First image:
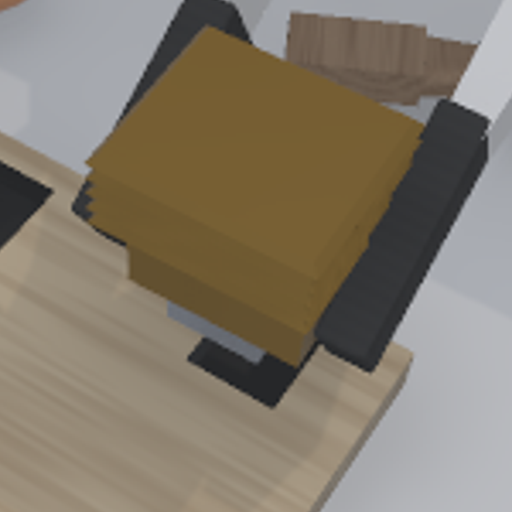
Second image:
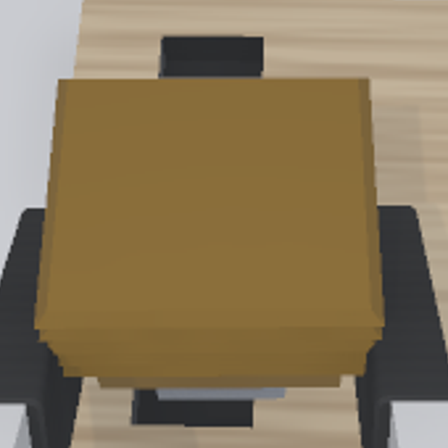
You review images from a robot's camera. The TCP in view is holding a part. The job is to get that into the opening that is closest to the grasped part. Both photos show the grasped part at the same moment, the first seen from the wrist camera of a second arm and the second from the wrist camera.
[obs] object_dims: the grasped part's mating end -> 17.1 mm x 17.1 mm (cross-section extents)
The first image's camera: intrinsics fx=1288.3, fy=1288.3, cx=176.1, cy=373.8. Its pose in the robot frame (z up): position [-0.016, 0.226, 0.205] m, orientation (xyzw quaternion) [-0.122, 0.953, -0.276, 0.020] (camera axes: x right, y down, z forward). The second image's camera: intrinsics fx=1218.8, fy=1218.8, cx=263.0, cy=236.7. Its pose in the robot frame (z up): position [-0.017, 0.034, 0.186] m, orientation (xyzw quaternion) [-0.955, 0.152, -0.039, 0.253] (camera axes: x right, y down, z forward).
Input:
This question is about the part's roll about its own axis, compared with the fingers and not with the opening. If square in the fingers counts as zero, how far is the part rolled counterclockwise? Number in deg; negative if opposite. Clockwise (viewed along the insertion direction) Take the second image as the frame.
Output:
0.0
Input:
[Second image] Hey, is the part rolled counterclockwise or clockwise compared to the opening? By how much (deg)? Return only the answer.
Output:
1.6 degrees counterclockwise
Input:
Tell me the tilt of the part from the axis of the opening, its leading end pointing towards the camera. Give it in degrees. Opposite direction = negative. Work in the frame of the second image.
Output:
0.0
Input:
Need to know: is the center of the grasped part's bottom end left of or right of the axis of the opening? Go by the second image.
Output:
right
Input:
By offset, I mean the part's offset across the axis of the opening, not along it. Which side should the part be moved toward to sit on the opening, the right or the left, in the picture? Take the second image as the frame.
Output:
left
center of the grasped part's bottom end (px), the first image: x=237, y=306
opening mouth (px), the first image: x=255, y=348
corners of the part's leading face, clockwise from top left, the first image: x=220, y=252, x=304, y=294, x=256, y=363, x=170, y=318
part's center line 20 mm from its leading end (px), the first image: x=247, y=230
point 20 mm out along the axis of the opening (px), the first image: x=266, y=278
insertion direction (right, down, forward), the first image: [-0.03, 0.53, 0.85]
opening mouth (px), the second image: x=194, y=369
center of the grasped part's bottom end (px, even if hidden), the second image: x=222, y=343
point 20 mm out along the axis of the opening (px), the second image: x=186, y=308
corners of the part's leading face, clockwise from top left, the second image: x=166, y=292, x=280, y=291, x=281, y=398, x=162, y=398
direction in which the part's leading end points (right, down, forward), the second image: [0.00, 0.50, 0.87]
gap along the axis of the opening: 9 mm
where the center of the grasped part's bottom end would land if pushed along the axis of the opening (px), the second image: x=224, y=370
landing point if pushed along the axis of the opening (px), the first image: x=234, y=336
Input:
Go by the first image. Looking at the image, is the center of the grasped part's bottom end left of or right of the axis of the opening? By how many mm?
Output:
4 mm left
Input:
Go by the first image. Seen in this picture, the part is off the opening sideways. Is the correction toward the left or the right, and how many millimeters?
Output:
Toward the right, 4 mm
